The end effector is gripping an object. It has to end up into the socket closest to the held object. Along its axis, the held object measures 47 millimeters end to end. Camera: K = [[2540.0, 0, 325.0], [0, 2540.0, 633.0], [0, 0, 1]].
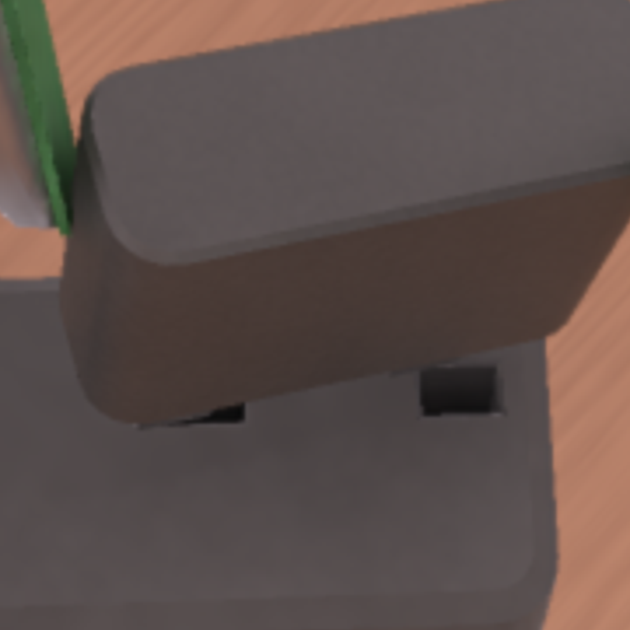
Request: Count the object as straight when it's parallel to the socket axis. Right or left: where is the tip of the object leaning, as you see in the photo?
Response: left
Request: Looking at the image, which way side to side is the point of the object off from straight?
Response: Left
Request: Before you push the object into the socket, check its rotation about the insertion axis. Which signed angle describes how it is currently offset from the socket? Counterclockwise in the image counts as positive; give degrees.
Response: +14°
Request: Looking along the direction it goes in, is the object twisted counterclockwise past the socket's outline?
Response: Yes.
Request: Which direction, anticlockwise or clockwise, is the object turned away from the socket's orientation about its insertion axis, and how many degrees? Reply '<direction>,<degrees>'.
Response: anticlockwise,14
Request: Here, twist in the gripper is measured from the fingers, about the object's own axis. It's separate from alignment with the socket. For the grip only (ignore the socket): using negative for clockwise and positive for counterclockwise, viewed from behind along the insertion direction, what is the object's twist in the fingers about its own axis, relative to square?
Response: 17°
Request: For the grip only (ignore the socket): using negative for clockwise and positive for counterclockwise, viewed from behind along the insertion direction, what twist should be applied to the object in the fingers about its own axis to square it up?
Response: -17°
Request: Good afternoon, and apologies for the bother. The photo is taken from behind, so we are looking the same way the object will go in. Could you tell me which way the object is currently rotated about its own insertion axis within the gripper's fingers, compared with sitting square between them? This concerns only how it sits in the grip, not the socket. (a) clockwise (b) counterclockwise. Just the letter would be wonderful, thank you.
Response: b
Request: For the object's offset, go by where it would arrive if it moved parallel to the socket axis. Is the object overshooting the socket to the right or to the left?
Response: left
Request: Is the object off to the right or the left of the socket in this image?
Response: The left
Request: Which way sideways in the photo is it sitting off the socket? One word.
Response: left
